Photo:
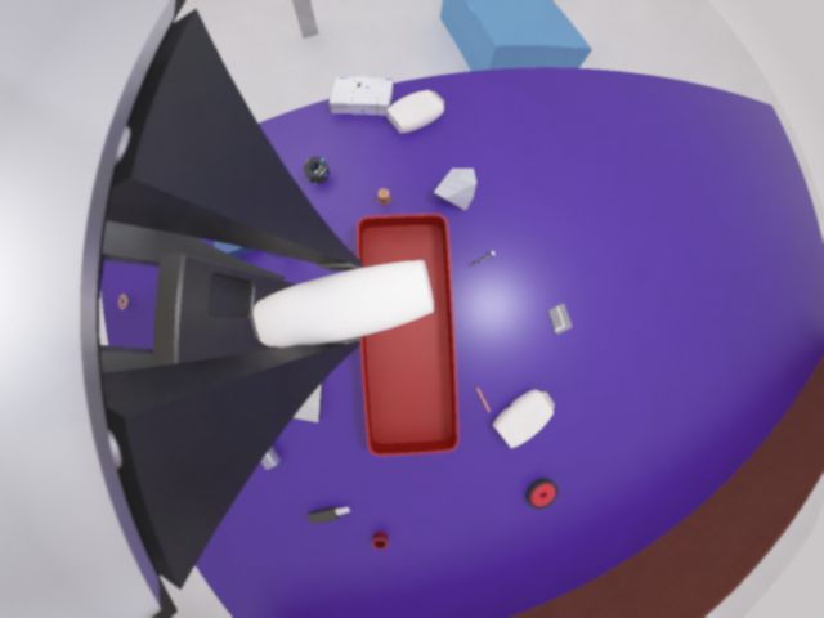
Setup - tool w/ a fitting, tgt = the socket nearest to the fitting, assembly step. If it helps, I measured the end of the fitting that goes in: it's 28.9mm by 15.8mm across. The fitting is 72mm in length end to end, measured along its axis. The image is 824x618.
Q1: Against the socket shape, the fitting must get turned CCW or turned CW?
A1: CW
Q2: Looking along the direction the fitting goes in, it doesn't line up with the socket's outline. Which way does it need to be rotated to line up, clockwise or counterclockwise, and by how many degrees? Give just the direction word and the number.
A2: clockwise 13
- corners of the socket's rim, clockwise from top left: [212, 272], [254, 281], [251, 317], [208, 314]
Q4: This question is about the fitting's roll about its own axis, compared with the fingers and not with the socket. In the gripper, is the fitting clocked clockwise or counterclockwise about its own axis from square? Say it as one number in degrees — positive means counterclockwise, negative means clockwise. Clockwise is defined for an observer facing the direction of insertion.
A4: 9
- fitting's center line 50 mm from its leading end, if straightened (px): [372, 329]
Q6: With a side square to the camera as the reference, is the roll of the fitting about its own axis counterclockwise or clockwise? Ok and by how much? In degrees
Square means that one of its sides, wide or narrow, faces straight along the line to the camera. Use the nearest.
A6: counterclockwise, 4°
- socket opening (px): [233, 296]
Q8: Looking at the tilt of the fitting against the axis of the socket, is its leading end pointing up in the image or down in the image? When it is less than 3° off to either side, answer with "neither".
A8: down
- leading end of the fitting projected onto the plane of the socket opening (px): [237, 318]
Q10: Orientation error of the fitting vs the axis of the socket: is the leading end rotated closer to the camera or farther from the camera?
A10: closer
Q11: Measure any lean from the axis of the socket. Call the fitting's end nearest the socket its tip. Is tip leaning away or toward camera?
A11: toward
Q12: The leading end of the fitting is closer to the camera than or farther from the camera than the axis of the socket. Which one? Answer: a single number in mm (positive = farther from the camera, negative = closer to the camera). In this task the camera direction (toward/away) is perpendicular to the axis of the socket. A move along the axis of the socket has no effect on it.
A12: 4.2
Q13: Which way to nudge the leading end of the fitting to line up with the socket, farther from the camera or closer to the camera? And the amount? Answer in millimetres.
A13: closer, 4.2 mm
